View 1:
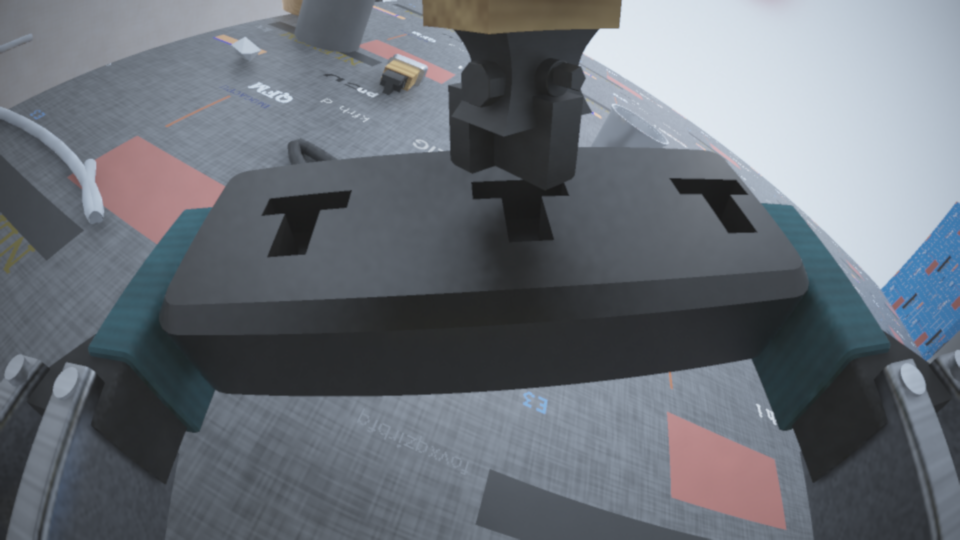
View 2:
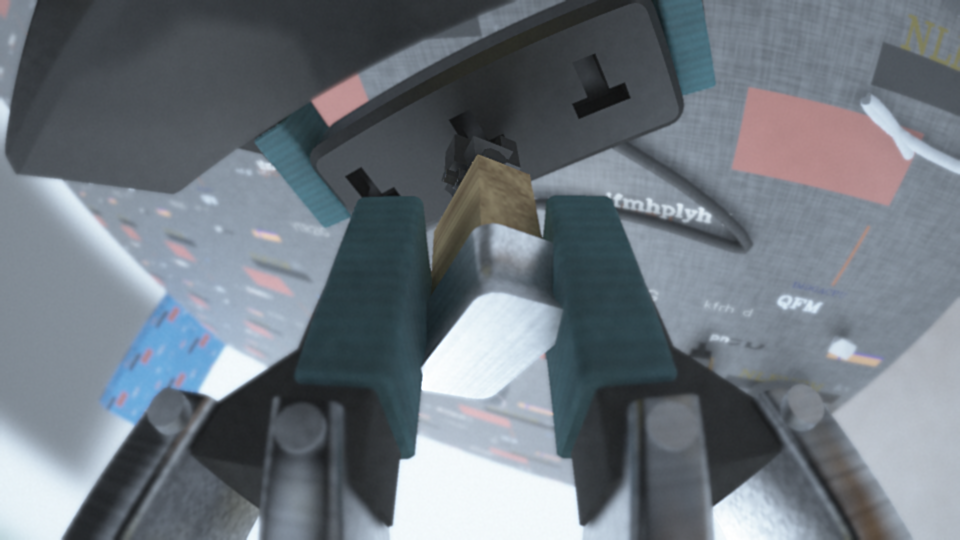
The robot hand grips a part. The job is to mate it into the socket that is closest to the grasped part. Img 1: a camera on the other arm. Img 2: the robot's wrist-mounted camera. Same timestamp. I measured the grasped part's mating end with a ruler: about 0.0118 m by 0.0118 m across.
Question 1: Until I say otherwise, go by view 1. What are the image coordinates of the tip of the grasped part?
[522, 167]
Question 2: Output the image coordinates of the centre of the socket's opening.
[524, 207]
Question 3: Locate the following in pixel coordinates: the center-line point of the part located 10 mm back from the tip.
[526, 83]
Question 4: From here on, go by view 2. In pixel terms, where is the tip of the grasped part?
[476, 151]
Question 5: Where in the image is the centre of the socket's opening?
[473, 137]
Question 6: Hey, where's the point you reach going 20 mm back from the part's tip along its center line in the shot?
[479, 217]
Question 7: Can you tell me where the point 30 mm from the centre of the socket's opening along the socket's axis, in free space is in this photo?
[469, 218]
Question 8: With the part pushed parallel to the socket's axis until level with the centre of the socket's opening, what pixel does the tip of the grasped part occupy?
[476, 141]
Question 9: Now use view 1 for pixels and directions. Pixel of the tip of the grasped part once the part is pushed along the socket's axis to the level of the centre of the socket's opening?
[520, 201]
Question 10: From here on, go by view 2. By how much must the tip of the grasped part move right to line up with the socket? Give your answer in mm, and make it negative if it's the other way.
-0.9
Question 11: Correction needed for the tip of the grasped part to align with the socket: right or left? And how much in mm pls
0.9 mm left
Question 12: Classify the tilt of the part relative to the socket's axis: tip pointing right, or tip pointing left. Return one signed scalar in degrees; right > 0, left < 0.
-2.5
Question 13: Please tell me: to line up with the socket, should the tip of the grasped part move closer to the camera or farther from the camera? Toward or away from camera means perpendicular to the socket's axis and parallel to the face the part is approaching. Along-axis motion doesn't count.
Closer
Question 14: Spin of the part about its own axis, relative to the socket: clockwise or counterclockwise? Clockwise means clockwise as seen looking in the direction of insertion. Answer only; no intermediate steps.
Counterclockwise
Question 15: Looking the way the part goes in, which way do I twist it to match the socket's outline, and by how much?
Clockwise, 36.3°
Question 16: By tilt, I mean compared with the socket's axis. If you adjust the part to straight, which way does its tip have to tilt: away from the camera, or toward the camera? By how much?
Away from the camera, 6.9 degrees
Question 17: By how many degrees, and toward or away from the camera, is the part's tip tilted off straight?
6.9 degrees, toward the camera.
